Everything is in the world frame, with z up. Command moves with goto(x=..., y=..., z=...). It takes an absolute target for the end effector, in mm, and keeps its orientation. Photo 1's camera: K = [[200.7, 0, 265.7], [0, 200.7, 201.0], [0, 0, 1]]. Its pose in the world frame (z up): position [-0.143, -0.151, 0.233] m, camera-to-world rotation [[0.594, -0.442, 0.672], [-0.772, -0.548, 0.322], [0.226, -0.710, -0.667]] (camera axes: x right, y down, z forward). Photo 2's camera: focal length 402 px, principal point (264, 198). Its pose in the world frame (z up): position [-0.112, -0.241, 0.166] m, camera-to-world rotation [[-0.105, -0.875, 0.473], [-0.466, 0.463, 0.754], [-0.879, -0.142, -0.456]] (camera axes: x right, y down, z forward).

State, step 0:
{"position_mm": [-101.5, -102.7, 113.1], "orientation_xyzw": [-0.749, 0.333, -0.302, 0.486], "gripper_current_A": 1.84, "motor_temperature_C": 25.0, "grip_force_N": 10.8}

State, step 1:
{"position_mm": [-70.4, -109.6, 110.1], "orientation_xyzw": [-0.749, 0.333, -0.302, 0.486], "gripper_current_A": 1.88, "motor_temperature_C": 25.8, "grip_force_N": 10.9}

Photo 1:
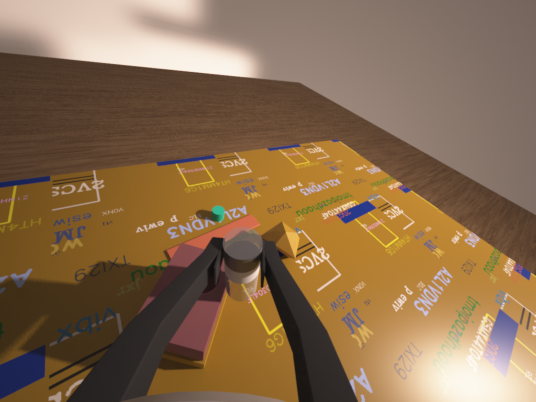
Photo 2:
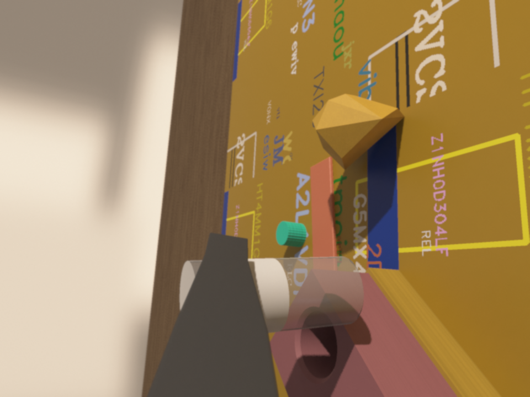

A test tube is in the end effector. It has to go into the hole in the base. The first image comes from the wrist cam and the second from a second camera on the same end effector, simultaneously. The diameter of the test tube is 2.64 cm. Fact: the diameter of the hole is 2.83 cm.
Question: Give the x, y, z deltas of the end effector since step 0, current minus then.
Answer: [31.1, -6.9, -3.0]
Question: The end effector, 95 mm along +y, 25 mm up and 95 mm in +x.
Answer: goto(x=24.6, y=-14.6, z=135.1)
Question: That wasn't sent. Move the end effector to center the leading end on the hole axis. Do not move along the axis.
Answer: goto(x=-85.6, y=-78.7, z=110.1)
